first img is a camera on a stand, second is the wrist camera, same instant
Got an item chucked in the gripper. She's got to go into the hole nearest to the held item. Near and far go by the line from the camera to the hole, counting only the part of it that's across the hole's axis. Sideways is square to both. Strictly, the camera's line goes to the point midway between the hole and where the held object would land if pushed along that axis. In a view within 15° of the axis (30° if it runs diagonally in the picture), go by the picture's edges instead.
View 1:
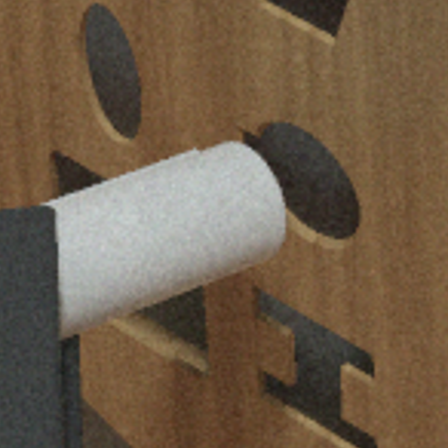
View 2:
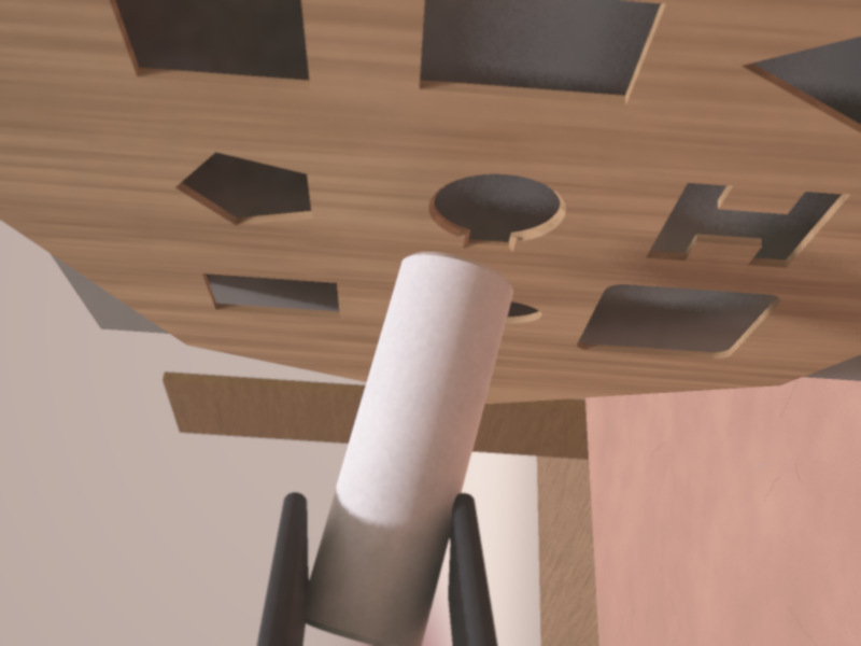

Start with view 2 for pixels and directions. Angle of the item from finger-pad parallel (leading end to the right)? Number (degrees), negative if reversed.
15
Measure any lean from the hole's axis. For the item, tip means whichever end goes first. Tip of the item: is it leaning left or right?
Right.
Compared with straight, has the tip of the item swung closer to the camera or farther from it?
closer
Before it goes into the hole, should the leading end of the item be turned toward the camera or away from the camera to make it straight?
away
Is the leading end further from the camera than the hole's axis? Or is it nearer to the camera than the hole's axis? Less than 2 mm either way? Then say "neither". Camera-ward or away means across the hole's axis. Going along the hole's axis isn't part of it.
neither
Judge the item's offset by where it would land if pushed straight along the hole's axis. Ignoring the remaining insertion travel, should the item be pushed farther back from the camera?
Yes.
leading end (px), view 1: x=250, y=199
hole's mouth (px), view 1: x=304, y=185
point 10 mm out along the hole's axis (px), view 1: x=259, y=220
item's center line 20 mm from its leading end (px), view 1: x=141, y=240
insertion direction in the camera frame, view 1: [0.67, -0.54, 0.51]
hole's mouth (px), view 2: x=496, y=210
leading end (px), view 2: x=458, y=273
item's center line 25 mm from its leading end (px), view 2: x=416, y=425
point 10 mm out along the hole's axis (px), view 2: x=495, y=265
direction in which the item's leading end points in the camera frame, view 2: [0.26, -0.93, 0.25]
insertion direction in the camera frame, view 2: [0.05, -0.92, 0.40]
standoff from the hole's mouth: 12 mm
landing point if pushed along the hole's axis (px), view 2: x=461, y=206
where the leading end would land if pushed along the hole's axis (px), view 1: x=305, y=157
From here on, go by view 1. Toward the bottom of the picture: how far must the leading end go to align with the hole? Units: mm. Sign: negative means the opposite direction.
3
